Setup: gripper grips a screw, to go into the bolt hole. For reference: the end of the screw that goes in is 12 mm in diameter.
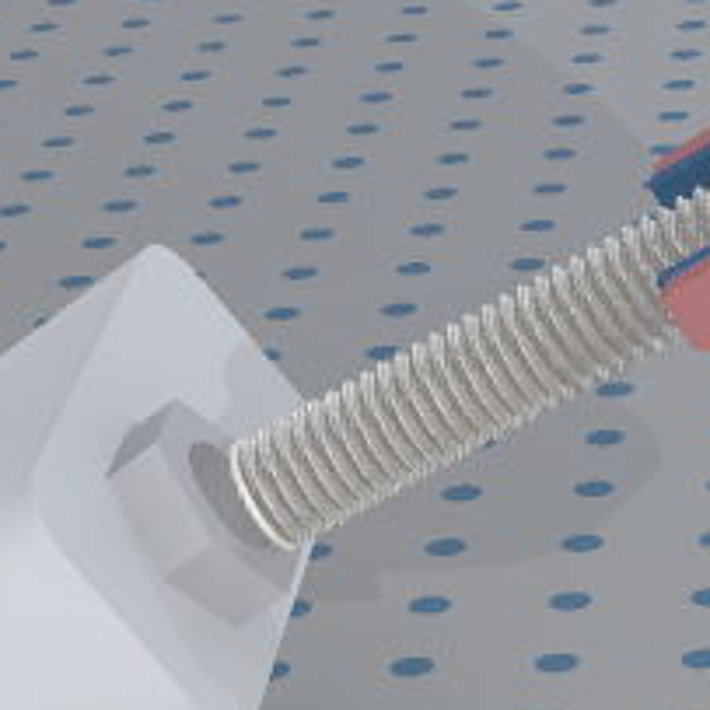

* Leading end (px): (260, 498)
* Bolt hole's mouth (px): (231, 495)
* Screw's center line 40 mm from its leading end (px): (621, 300)
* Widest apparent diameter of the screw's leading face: 120 px
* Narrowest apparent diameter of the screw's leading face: 37 px
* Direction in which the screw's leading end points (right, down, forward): [-0.85, 0.47, 0.23]
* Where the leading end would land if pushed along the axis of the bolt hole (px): (244, 509)
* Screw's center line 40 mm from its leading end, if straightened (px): (590, 262)
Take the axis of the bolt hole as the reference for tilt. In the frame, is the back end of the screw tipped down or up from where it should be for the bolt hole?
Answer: down
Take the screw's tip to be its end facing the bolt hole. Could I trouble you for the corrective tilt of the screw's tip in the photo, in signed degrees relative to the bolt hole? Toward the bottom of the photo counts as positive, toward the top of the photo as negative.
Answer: +7°
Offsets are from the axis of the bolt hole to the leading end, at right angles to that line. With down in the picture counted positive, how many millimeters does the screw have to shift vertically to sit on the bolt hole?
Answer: -2 mm
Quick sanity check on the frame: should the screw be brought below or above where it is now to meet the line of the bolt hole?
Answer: Above
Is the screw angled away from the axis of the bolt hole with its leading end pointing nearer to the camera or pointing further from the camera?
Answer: Nearer
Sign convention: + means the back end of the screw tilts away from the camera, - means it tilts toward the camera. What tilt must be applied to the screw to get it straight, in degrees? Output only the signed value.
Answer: -3
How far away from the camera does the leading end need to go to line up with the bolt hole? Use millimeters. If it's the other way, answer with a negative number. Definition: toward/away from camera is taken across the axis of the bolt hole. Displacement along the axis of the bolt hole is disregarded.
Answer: -1
